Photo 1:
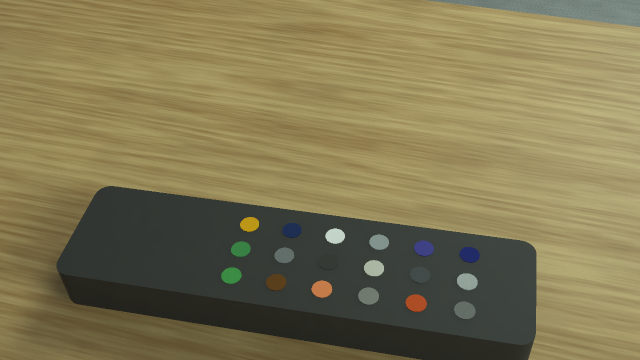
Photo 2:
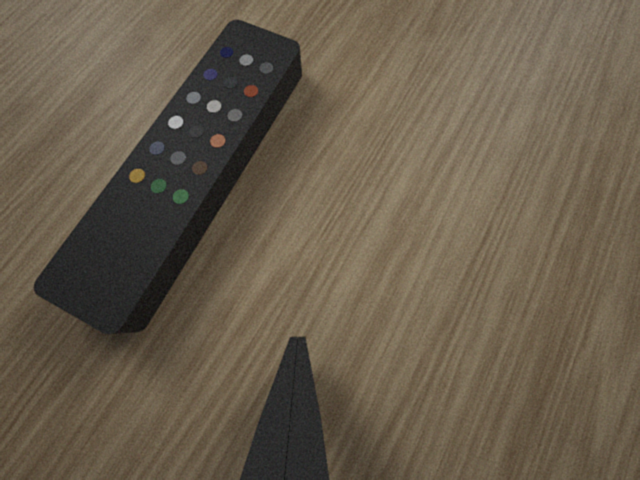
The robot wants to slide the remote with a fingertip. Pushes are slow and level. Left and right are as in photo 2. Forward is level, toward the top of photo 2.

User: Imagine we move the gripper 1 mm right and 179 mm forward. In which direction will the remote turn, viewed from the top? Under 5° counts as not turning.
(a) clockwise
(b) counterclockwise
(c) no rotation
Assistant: c

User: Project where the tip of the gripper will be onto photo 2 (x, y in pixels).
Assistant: [307, 24]
